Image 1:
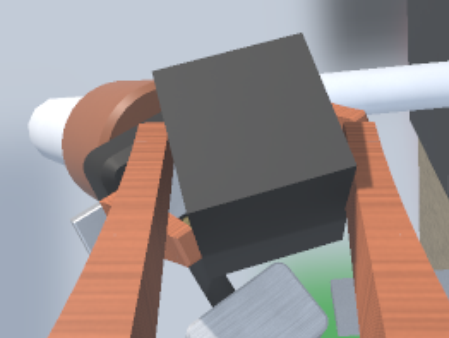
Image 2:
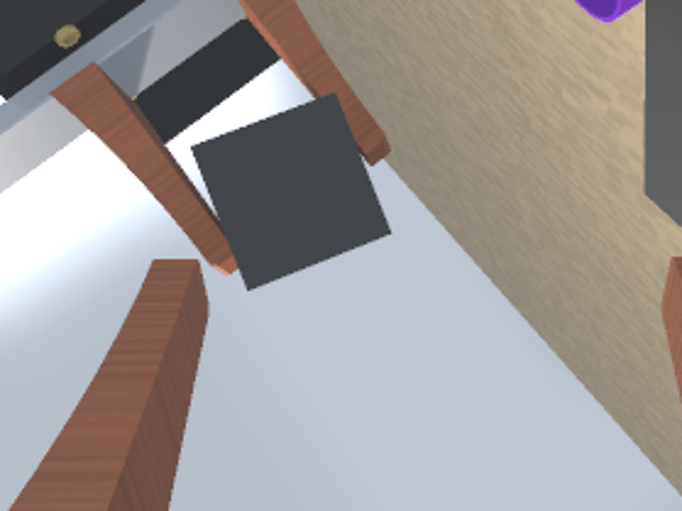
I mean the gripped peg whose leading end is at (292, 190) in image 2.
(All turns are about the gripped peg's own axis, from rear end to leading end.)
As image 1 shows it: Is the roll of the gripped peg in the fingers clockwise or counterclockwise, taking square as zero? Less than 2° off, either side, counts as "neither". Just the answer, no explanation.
Counterclockwise

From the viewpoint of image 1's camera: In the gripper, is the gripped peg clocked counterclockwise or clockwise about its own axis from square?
Counterclockwise
